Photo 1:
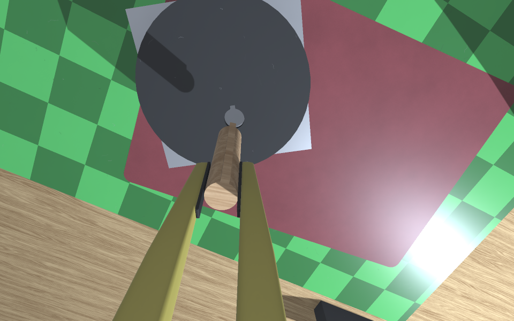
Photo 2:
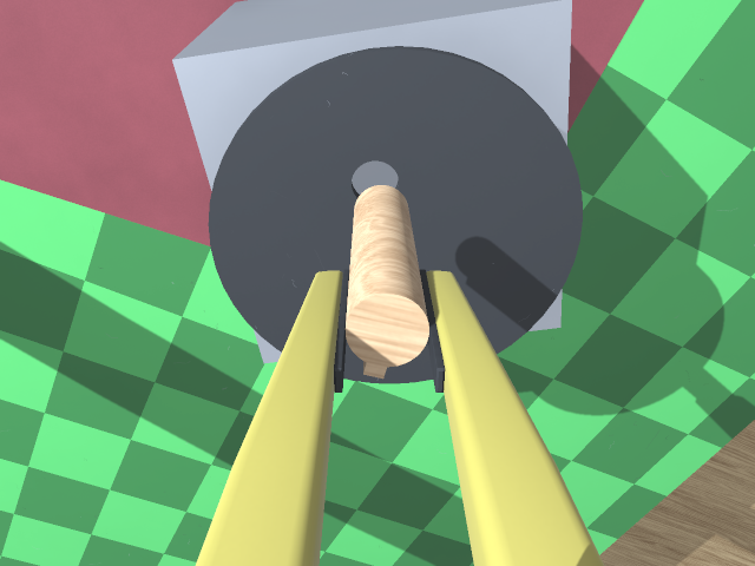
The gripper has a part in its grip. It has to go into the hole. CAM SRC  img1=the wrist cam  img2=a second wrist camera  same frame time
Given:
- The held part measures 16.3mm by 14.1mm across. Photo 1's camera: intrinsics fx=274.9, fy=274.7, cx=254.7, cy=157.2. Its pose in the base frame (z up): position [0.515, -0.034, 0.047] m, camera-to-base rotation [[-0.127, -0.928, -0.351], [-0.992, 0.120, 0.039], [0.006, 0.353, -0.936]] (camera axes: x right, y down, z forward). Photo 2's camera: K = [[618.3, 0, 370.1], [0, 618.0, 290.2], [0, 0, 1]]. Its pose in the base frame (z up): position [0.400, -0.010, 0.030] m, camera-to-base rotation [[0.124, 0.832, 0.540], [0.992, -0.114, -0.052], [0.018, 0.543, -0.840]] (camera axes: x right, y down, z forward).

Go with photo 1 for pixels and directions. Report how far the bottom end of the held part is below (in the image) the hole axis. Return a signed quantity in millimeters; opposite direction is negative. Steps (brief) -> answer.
Tip at (229, 136), hole at (234, 118)
Gap along the axis ≈ 29.0 mm
Pushed straight in, it lands at (233, 125)
Its miss has a component of 6.4 px down in the image
Scale that way ≈ 1.38 px/mm
Offset = 6.4 / 1.38 = 4.6 mm
=> 4.6

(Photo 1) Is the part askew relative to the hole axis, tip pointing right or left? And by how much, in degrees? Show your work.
Tip at (229, 136)
50 mm back along its center line: (223, 180)
If it were straight, that would be at (220, 168)
The difference has a component of 2.0 px right
At about 2.24 px/mm, that's 2.0 / 2.24 = 0.9 mm
Its back end leans asin(0.9 / 50) = 1° that way, so its tip points left
=> left, 1°

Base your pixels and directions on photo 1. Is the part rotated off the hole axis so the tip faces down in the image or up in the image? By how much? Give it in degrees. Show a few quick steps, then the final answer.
Tip at (229, 136)
50 mm back along its center line: (223, 180)
If it were straight, that would be at (220, 168)
The difference has a component of 12.3 px down in the image
At about 2.04 px/mm, that's 12.3 / 2.04 = 6.0 mm
Its back end leans asin(6.0 / 50) = 7° that way, so its tip points up in the image
=> up, 7°

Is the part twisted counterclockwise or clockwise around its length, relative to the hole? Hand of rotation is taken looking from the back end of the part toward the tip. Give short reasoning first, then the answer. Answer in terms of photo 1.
Across its tip, its midline runs from (218, 134) to (240, 139)
Matched to the hole, that would run from (218, 138) to (241, 135)
So it's rolled about 23° clockwise
=> clockwise
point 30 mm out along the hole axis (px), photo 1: (230, 129)
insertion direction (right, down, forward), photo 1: [-0.01, -0.35, 0.94]
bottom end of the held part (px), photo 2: (381, 211)
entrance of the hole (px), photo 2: (375, 183)
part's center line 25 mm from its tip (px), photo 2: (383, 247)
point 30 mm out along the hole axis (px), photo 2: (378, 229)
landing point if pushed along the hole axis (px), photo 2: (378, 169)

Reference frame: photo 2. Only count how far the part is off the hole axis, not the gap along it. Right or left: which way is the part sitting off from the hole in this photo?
right

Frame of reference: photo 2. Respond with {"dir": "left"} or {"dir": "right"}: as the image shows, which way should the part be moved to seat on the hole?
{"dir": "left"}
